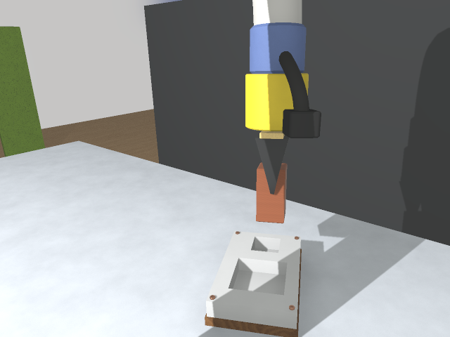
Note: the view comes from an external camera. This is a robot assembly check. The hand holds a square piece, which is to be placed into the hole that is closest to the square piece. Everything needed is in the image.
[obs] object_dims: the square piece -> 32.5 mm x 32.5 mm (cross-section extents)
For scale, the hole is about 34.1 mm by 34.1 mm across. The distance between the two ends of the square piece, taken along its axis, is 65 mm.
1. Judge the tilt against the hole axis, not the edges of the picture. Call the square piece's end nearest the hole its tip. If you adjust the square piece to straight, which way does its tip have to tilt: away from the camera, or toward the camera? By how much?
Away from the camera, 4.3 degrees
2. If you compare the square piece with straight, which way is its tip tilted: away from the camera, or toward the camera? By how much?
Toward the camera, 4.3 degrees
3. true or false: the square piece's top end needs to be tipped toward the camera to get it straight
true
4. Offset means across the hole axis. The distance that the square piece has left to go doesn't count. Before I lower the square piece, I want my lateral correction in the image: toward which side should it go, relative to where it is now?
The left.
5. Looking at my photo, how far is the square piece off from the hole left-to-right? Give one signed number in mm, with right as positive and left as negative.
+5.7 mm
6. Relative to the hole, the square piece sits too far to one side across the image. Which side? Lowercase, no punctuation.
right
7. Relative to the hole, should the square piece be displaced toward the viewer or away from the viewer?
Away from the viewer
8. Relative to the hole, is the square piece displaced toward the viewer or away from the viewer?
Toward the viewer
